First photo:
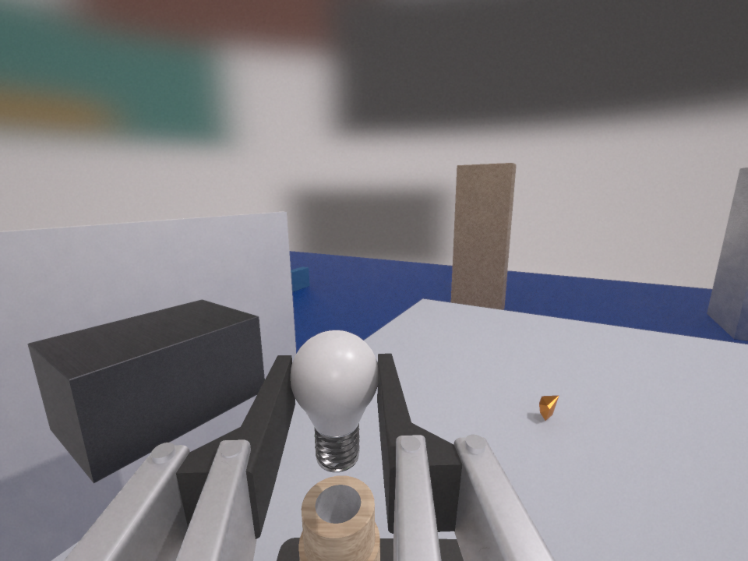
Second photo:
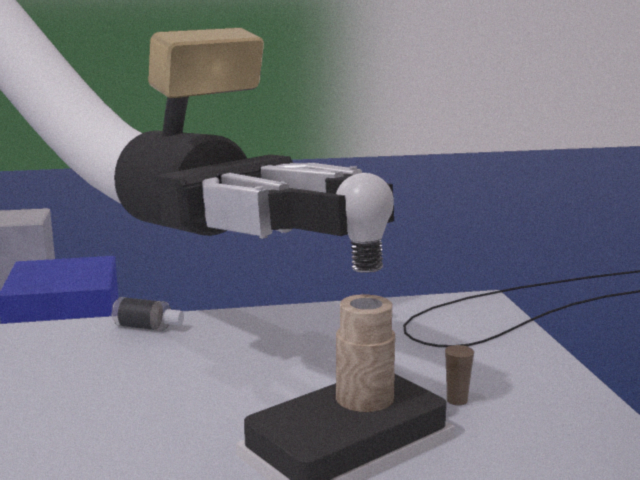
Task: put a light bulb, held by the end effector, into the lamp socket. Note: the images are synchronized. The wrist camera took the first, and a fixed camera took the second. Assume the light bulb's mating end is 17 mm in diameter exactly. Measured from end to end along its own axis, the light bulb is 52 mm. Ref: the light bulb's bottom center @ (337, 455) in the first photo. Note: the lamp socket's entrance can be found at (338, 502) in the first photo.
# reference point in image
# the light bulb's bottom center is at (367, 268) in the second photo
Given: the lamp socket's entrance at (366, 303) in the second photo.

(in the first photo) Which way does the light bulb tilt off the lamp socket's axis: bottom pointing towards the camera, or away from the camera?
away
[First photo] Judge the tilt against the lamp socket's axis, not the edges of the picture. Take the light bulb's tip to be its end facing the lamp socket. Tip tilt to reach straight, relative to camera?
5° toward the camera.
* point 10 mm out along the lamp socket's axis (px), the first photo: (337, 481)
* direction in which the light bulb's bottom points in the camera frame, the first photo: [-0.01, 0.95, 0.32]
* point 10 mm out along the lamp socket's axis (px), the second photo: (366, 286)
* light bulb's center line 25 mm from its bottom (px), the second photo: (365, 223)
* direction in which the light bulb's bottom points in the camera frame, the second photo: [0.07, 0.97, 0.24]
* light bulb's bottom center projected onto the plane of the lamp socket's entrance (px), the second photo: (367, 304)
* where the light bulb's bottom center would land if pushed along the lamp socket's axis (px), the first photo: (339, 500)
